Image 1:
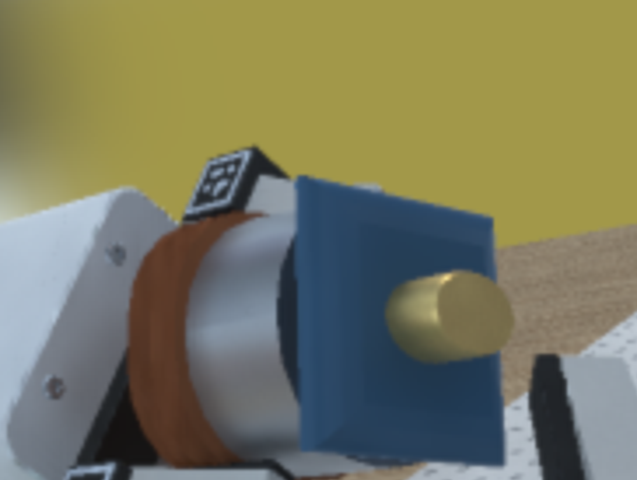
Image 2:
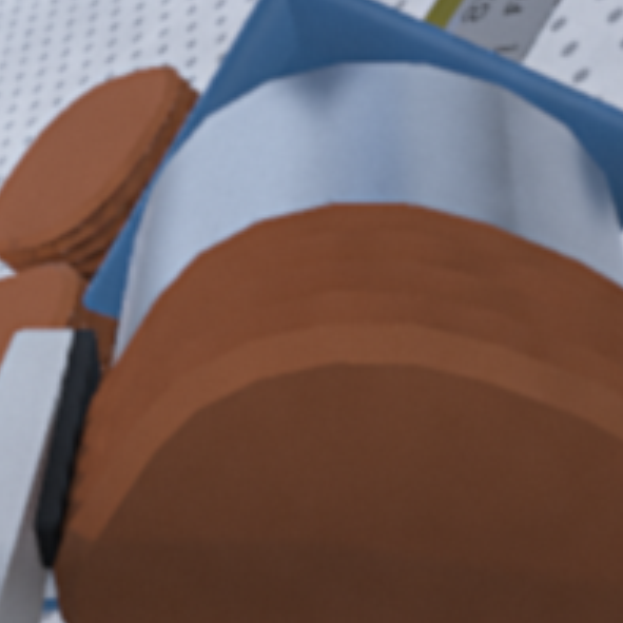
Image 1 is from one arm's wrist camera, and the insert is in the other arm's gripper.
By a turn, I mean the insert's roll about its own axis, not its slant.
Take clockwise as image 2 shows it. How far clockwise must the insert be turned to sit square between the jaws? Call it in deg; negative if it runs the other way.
-28

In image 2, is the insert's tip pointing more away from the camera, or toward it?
Away

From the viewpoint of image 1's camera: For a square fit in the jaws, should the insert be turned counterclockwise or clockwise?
Clockwise

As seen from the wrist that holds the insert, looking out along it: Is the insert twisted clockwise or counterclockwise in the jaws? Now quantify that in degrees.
Clockwise, 28 deg
